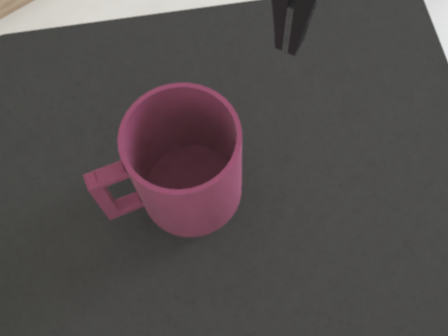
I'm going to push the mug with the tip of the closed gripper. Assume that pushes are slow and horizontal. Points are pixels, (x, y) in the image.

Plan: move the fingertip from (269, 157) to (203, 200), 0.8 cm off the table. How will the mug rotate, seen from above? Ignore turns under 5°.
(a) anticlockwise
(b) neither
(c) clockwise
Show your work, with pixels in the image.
In the image, it goes mostly left.
The center of mass is at (180, 172). Projected to the push's height, it's at (184, 188).
The push's line passes below the center of mass.
Pushing left, below the center of mass, turns it clockwise.
Answer: c
